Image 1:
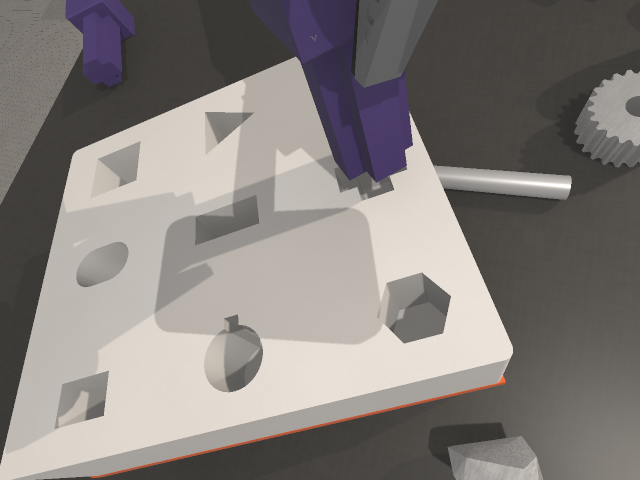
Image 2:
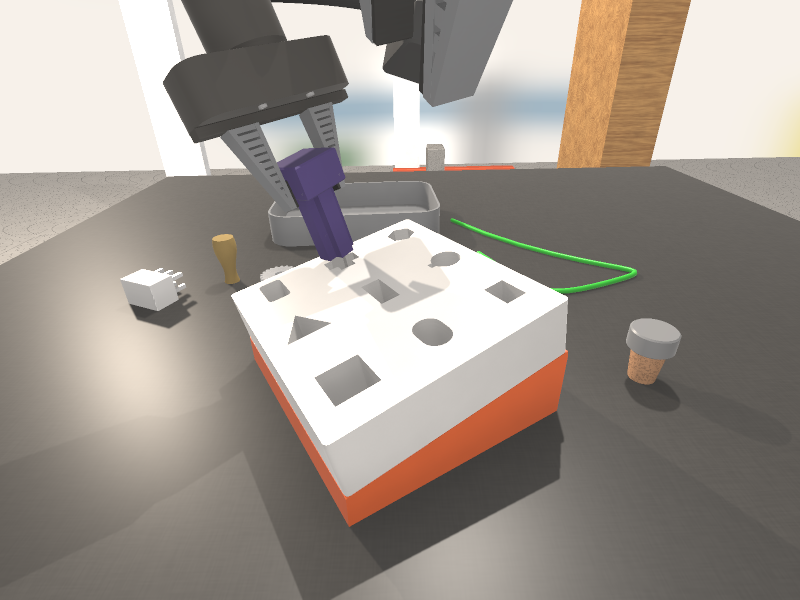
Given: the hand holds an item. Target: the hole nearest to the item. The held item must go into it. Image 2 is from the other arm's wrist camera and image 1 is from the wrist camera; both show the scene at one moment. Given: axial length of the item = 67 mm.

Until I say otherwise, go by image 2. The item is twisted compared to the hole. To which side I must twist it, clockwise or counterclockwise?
Clockwise
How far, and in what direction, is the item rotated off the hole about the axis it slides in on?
16.6 degrees counterclockwise
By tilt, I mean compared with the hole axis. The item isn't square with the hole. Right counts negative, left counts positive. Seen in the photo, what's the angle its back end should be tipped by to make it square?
-5.5°
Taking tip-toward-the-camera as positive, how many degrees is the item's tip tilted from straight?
1.6 degrees
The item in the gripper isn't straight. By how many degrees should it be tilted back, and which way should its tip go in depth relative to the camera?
1.6°, tip away from the camera
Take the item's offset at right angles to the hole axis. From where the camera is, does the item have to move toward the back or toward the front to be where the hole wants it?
front
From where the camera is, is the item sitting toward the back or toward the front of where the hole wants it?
back
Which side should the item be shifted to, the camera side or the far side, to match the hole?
The camera side, 2.5 mm.
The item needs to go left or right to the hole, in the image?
Right
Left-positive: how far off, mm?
1.0 mm
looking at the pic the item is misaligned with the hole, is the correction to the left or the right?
to the right
